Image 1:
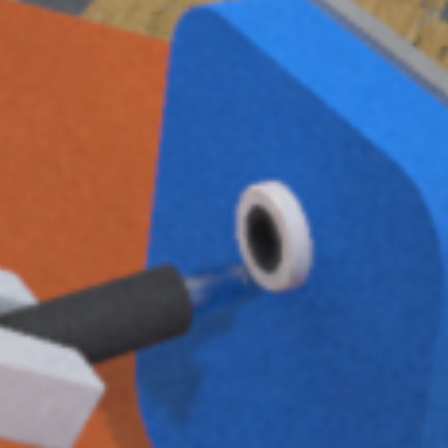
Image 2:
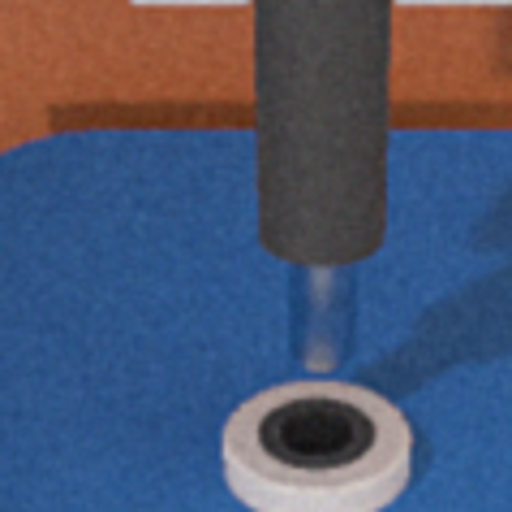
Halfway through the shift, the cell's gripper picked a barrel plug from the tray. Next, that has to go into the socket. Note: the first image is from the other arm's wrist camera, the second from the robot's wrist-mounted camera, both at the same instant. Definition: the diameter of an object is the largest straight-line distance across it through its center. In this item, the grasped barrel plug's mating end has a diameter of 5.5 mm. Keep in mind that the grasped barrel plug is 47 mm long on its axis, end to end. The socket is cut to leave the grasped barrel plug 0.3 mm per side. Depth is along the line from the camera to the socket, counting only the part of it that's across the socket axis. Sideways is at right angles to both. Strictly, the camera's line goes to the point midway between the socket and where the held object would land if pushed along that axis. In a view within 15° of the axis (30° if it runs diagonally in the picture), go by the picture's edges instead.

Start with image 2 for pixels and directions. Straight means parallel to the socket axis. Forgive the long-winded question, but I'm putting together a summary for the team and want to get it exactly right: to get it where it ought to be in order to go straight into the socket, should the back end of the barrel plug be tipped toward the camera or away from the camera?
Toward
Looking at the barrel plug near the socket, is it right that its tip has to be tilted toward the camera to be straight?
No
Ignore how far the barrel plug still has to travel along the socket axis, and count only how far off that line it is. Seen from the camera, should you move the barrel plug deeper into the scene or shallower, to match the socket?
Shallower
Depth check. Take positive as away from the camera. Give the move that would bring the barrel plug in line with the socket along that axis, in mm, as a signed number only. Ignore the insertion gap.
-6
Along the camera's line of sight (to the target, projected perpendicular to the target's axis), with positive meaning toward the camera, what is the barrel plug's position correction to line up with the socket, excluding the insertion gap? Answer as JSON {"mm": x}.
{"mm": 6}
